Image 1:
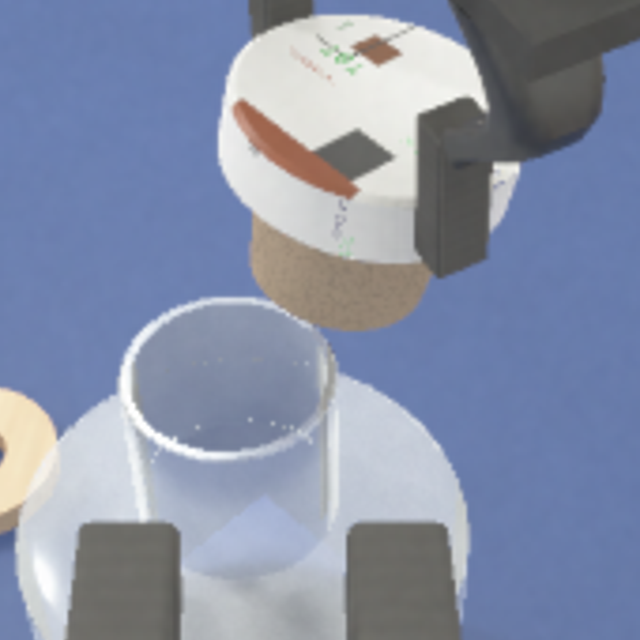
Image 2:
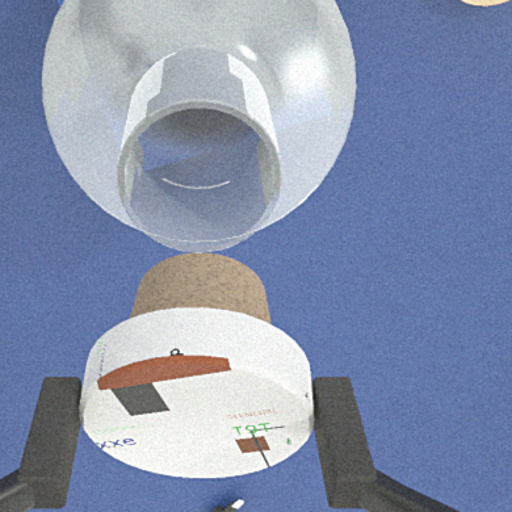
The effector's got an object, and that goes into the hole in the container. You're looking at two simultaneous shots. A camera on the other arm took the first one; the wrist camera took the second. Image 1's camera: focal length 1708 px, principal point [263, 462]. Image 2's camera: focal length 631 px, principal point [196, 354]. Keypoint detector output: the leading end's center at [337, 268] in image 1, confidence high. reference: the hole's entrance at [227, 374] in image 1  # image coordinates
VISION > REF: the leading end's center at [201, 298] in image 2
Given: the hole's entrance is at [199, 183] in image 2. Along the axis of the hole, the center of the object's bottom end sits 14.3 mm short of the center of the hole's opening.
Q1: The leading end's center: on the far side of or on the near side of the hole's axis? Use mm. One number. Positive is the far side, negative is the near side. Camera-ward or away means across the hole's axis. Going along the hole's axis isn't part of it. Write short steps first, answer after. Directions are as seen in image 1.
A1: Image 1: leading end at [337, 268], hole at [227, 374]
Image 2: leading end at [201, 298], hole at [199, 183]
Let g be the gap along the axis, d the offset away from image 1's camera, and s the offset to the right in image 1
s ≈ 18.9 mm
In image 1 it looks 15.7 mm out along the axis: 0.66 g + 0.75 d - 0.04 s = 15.7
In image 2 it looks 0.4 mm across the axis (right is positive): 0.91 d - 0.42 s = 0.4
Solving: g = 14.5 mm, d = 9.2 mm
=> 9.2
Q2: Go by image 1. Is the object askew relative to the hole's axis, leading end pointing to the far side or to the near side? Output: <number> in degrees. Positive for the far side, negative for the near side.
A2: -3
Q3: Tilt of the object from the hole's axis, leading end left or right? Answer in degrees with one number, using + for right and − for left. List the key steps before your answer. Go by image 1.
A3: Leading end at [337, 268]
30 mm back along its center line: [375, 121]
If it were straight, that would be at [336, 126]
The difference has a component of 39.3 px right
At about 6.69 px/mm, that's 39.3 / 6.69 = 5.9 mm
Its rear end leans asin(5.9 / 30) = 11° that way, so its leading end points left
=> -11
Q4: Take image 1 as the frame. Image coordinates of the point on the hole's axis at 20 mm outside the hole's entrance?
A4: [220, 291]
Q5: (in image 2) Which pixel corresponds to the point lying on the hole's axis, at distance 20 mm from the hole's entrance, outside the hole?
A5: [199, 230]
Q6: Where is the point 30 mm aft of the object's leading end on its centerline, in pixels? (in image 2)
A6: [196, 412]
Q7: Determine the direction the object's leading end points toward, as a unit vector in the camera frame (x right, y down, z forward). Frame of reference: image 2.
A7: [0.04, -0.80, 0.60]
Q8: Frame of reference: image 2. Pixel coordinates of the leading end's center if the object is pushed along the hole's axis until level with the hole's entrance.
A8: [201, 263]
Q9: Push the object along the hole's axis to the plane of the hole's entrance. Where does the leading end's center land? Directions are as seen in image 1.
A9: [338, 328]
